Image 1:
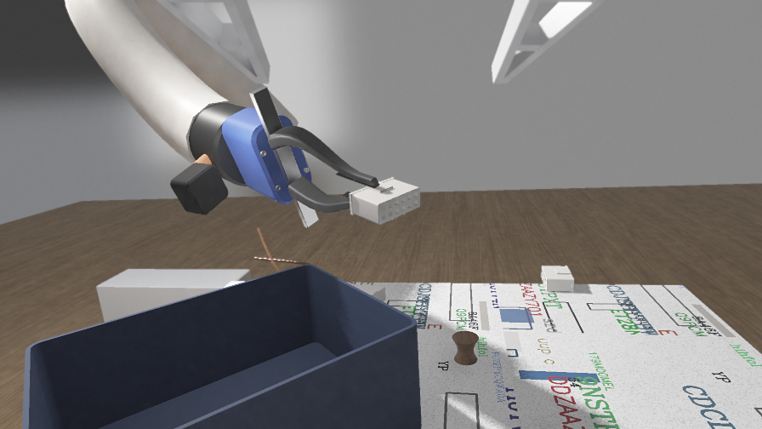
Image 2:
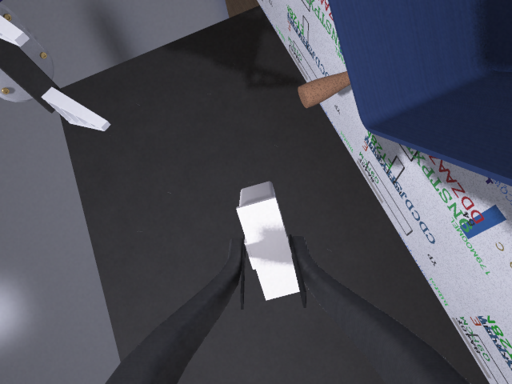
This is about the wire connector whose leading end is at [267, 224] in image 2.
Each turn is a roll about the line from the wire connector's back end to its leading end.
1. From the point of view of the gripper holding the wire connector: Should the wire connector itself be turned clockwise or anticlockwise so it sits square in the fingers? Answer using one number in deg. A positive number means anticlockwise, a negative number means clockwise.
-15
